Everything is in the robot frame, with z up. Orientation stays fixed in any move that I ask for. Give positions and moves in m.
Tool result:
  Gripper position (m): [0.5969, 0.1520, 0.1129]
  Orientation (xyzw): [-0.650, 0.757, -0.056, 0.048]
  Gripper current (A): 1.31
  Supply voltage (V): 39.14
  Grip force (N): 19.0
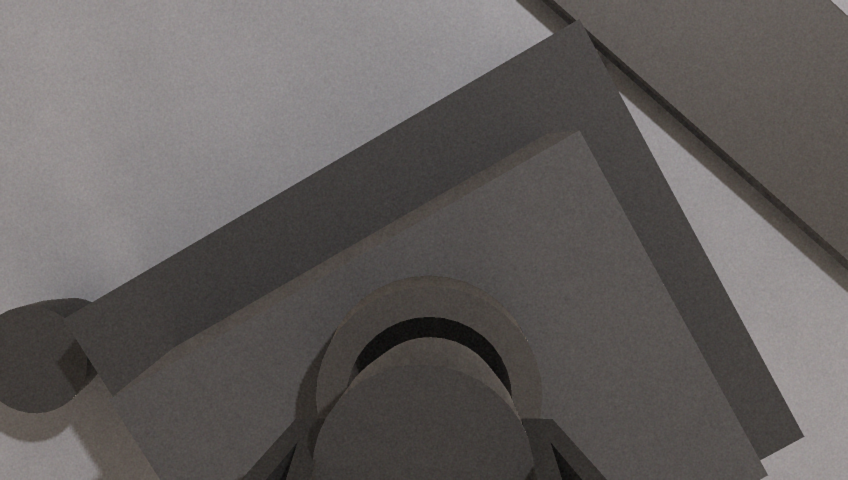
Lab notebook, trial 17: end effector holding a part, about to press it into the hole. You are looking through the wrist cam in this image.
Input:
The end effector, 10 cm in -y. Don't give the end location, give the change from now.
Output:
[0.0000, -0.1000, 0.0000]
